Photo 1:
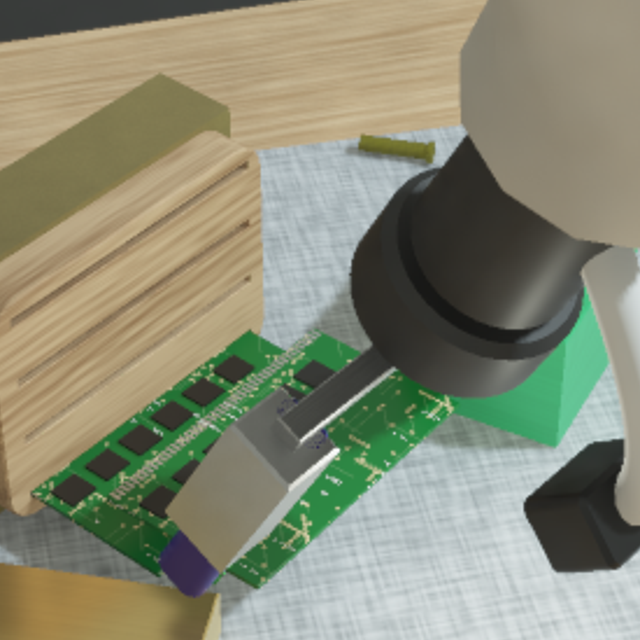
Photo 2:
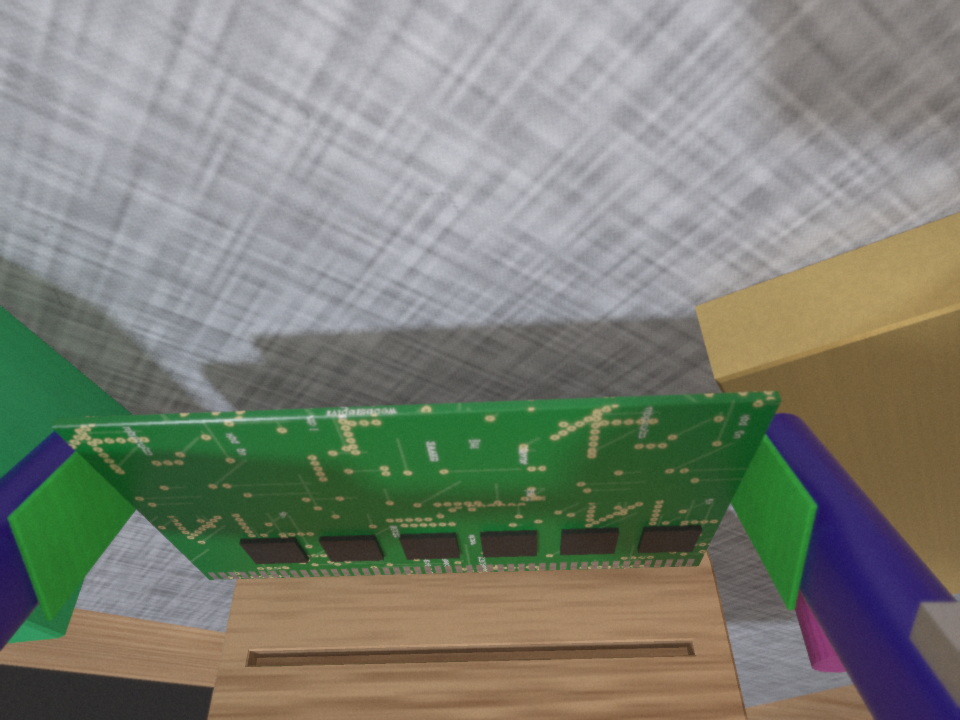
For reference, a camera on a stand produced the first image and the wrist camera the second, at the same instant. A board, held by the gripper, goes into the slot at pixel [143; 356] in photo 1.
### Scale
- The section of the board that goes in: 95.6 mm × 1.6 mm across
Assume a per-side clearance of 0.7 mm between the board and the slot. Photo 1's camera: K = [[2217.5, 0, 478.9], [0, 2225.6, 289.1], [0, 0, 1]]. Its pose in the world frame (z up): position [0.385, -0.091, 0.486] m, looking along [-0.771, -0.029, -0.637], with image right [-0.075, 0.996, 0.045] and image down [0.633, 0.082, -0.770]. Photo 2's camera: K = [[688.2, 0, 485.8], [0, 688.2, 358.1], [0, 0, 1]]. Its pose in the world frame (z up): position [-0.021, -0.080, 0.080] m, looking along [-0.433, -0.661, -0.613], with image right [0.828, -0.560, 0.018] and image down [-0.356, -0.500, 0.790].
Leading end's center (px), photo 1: (214, 410)
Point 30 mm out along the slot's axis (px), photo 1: (216, 399)
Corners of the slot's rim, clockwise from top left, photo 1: (27, 435), (248, 276), (248, 284), (28, 443)
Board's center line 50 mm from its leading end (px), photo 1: (345, 482)
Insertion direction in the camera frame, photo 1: [-0.79, -0.41, 0.44]
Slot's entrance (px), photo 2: (470, 652)
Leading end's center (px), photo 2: (450, 569)
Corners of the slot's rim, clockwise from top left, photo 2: (254, 650), (687, 639), (690, 654), (252, 665)
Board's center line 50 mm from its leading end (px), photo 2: (416, 435)
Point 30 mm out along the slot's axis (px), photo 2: (465, 607)
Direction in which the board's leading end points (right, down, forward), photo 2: [0.05, 0.61, 0.79]
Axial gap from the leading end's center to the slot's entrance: 25.9 mm
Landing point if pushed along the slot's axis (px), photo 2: (457, 612)
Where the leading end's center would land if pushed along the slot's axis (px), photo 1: (151, 372)

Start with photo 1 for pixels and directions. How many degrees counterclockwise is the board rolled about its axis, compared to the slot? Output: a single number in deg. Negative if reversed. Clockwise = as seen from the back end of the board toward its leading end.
-0.6

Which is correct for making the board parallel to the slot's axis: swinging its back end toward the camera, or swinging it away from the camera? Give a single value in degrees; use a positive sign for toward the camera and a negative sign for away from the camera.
1.4

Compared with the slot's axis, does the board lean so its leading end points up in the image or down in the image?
Down

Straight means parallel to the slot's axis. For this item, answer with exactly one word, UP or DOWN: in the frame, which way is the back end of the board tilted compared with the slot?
UP

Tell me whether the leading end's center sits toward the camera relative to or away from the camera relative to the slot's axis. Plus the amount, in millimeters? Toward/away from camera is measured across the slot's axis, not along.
Away, 8.7 mm

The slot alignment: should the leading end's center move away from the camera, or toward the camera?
Toward

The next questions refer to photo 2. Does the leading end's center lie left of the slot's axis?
Yes

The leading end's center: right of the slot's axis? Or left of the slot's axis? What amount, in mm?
Left, 1.7 mm
